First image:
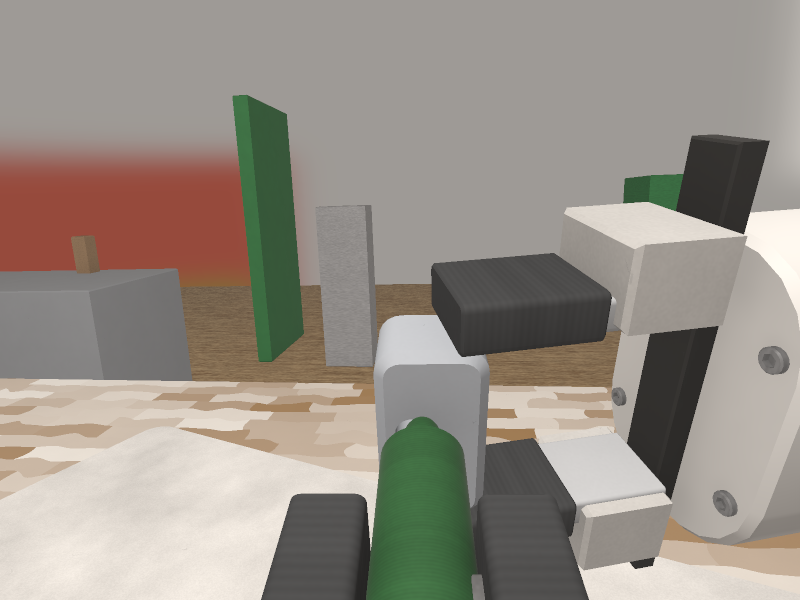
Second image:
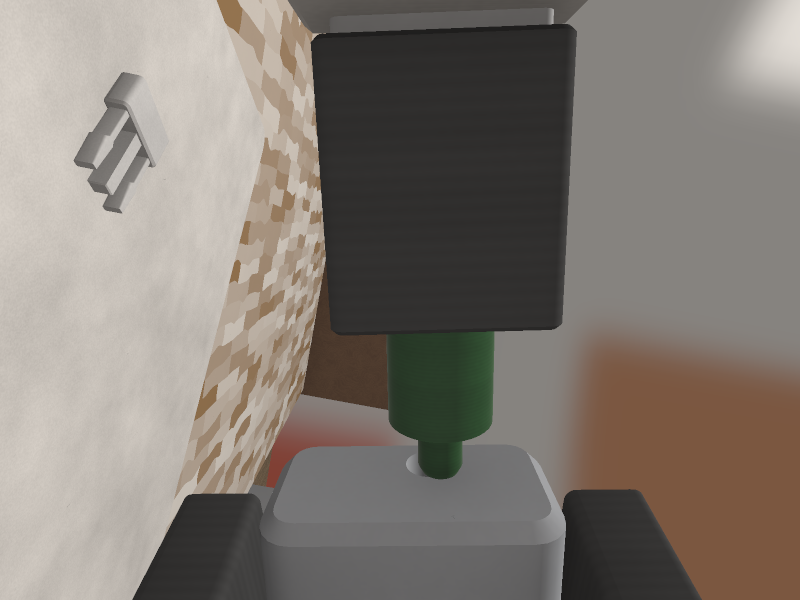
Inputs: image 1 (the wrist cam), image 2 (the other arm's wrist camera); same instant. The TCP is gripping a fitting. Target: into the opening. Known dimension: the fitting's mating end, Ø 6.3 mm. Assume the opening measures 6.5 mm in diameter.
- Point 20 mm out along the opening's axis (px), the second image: [427, 334]
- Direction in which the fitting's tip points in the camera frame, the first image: [0.04, -0.41, 0.91]
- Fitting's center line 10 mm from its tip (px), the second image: [440, 404]

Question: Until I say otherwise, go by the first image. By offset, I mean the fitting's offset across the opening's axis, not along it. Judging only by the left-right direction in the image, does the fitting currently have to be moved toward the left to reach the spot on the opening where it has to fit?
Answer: Yes
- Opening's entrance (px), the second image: [428, 463]
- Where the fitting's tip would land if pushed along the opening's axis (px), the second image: [440, 471]
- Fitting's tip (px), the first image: [422, 427]

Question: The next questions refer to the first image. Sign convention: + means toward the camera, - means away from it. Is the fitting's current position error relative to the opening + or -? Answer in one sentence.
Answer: The error is +.
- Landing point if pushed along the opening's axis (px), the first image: [422, 426]
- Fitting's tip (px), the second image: [440, 468]
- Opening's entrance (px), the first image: [412, 433]
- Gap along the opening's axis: 0.4 mm
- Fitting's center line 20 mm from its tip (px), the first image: [422, 515]
